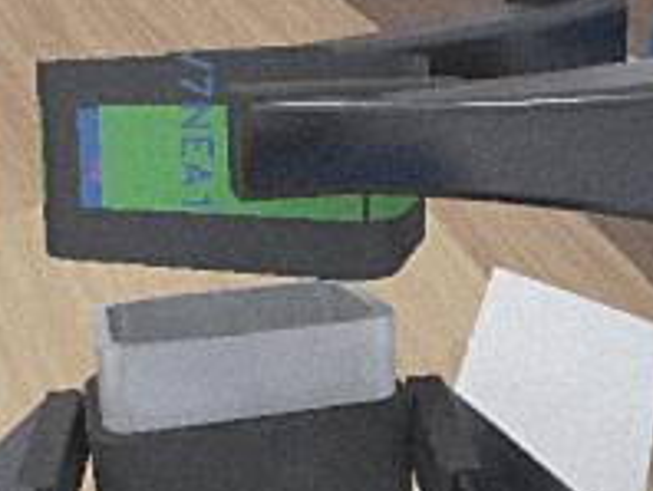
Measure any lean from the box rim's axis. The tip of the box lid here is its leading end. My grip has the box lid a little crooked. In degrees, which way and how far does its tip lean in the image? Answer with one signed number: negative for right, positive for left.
3.5°
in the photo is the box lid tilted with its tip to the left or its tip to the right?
left
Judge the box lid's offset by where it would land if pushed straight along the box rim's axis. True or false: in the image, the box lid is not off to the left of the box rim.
True
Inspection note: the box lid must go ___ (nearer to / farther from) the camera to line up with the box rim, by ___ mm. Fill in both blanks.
Farther from, 9.7 mm
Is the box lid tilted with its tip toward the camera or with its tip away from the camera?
It's tilted 1.7° with its tip away from the camera.
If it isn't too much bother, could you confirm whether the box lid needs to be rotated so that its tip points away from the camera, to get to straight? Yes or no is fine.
No
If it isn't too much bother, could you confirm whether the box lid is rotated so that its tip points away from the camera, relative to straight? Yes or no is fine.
Yes
